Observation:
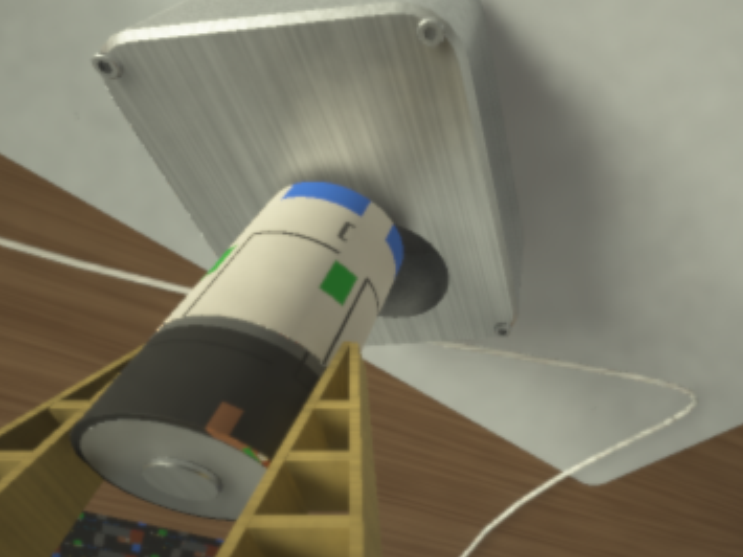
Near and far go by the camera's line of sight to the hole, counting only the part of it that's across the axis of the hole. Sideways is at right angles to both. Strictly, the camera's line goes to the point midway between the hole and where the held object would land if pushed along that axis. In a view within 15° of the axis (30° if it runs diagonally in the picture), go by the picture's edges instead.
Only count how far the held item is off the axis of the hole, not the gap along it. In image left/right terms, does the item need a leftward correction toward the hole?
No
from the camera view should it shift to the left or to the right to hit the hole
to the right
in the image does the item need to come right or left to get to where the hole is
right
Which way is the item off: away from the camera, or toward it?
toward
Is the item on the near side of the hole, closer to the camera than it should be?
Yes
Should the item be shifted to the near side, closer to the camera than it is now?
No
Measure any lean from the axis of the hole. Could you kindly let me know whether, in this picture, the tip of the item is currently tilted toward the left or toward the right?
The tip is tilted toward the right.
